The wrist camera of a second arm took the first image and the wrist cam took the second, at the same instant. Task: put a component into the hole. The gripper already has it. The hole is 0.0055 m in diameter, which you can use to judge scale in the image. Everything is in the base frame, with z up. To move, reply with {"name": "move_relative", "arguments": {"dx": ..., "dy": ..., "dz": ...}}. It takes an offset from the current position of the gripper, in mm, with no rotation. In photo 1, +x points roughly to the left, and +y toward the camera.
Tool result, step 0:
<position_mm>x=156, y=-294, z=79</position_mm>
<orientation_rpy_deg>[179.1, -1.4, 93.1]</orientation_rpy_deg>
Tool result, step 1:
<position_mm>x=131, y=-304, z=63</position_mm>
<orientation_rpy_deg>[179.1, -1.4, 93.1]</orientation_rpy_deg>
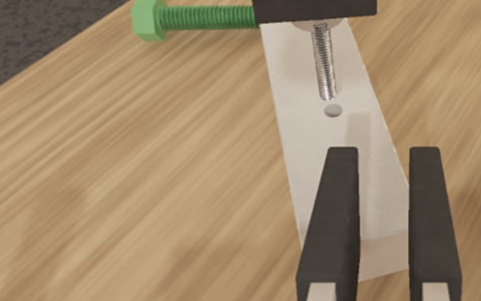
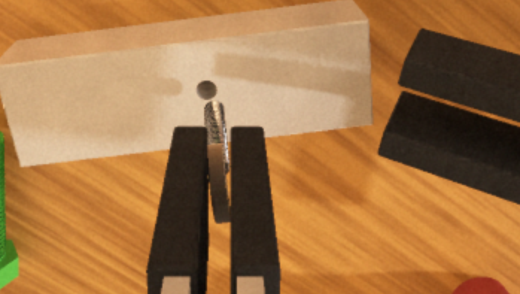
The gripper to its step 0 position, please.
{"name": "move_relative", "arguments": {"dx": 25, "dy": 10, "dz": 16}}

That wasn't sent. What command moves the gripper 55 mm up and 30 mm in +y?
{"name": "move_relative", "arguments": {"dx": 0, "dy": 30, "dz": 55}}

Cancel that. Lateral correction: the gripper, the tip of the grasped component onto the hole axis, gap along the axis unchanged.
{"name": "move_relative", "arguments": {"dx": -1, "dy": -2, "dz": 0}}
